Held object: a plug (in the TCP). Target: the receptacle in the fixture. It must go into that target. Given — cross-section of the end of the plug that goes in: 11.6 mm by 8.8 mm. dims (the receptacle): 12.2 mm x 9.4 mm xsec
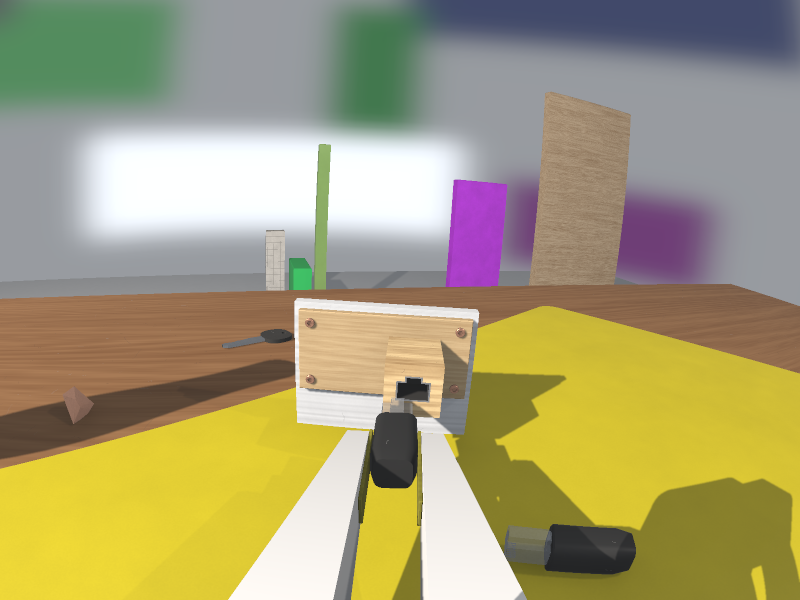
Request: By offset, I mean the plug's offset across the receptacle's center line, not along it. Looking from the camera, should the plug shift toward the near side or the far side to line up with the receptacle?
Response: Near side
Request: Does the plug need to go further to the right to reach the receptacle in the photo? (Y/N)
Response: Y
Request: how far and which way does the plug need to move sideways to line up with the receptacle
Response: 5.8 mm right
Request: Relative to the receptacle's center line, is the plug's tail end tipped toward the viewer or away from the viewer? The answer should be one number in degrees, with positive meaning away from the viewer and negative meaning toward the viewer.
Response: -3
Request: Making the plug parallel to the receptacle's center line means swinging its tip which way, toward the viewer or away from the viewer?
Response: toward
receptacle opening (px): (412, 391)
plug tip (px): (397, 410)
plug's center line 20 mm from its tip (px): (395, 434)
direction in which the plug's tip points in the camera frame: [0.03, -0.21, 0.98]
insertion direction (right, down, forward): [0.03, -0.25, 0.97]
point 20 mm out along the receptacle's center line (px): (412, 416)
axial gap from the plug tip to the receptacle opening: 2.6 mm
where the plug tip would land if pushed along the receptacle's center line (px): (397, 406)
